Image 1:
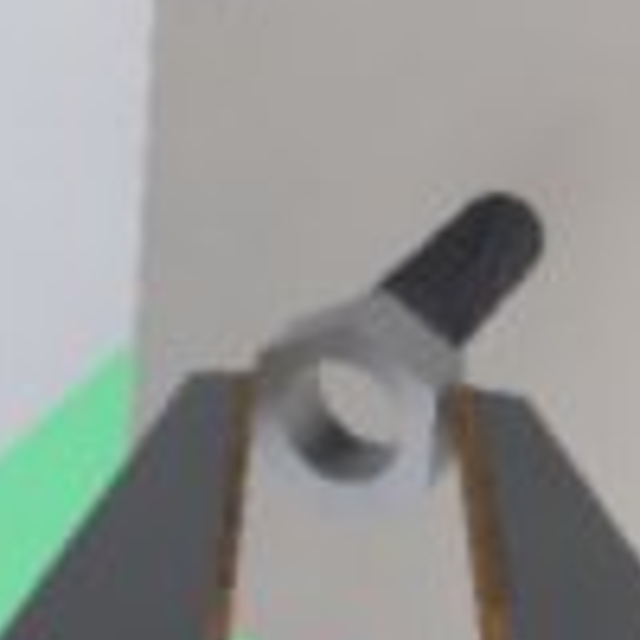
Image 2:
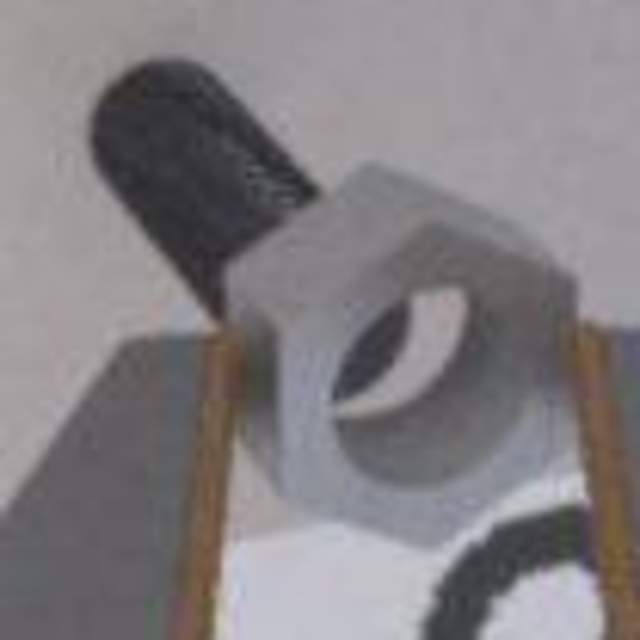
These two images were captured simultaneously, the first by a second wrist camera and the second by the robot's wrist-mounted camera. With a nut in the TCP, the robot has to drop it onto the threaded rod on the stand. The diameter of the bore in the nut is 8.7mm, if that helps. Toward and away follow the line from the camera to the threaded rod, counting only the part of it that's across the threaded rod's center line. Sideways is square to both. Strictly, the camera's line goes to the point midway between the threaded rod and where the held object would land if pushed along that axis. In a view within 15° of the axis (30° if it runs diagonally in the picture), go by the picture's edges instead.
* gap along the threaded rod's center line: 4.2 mm
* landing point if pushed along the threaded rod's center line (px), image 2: [333, 280]
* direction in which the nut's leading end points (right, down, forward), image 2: [-0.36, -0.29, 0.89]
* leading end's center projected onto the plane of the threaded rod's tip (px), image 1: [397, 364]
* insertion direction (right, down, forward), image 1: [0.38, -0.24, 0.89]
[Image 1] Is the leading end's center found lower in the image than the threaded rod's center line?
yes
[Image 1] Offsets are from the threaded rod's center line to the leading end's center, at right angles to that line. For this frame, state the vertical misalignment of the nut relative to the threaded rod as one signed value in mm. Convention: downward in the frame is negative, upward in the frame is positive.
-2.3 mm
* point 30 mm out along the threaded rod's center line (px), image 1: [220, 515]
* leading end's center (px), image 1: [376, 385]
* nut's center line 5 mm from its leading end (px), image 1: [350, 413]
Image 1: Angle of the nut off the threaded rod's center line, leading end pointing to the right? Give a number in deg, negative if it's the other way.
0
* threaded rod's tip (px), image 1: [401, 335]
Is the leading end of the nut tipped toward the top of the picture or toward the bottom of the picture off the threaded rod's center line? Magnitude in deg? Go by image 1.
0°
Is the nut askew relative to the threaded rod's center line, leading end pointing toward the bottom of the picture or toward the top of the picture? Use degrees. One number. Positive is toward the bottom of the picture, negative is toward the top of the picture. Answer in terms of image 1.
0
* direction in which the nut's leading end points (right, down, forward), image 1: [0.38, -0.24, 0.89]
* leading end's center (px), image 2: [369, 320]
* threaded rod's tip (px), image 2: [333, 329]
